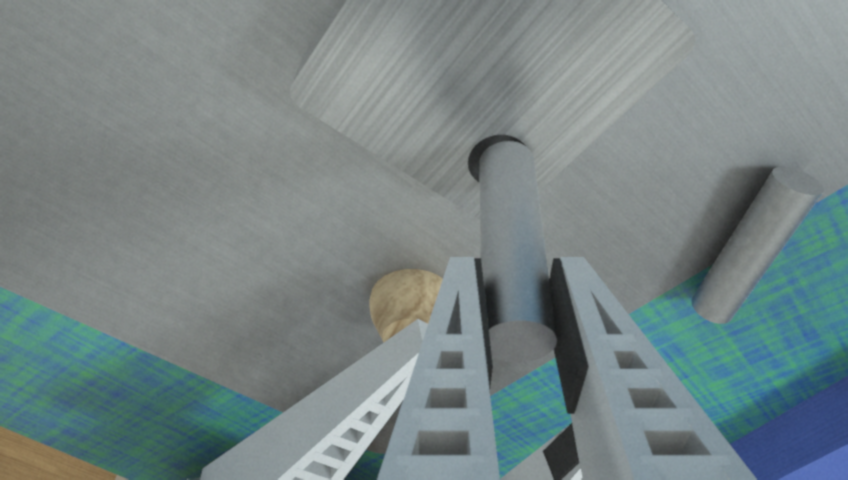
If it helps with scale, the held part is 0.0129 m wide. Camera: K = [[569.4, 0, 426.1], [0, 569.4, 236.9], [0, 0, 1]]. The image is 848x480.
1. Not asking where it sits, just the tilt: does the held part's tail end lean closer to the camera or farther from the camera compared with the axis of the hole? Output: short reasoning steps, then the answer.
If it were straight, the held part would be seen about 34° from end-on
It's seen about 38° from end-on
Its tail end leans 38 - 34 = 4° farther from the camera, so its tip points closer to the camera
So: farther
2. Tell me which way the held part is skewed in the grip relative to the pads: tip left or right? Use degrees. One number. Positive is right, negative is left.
3
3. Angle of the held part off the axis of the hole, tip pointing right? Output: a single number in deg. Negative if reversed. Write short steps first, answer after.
Tip at x=506, y=163
30 mm back along its center line: x=513, y=258
If it were straight, that would be at x=523, y=248
The difference has a component of 11.7 px left
At about 5.14 px/mm, that's 11.7 / 5.14 = 2.3 mm
Its tail end leans asin(2.3 / 30) = 4° that way, so its tip points right
So: 4
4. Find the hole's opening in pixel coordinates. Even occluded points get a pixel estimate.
x=498, y=161
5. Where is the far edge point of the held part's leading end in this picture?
x=510, y=184
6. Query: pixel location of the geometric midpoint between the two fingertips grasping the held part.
x=513, y=281
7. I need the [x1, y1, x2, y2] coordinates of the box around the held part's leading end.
[479, 141, 534, 184]
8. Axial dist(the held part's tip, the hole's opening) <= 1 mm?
yes
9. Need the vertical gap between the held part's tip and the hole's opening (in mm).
0.8 mm
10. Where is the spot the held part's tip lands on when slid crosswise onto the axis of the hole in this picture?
x=499, y=163
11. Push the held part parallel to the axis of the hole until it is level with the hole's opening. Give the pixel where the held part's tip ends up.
x=506, y=161
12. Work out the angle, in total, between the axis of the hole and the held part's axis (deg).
6°
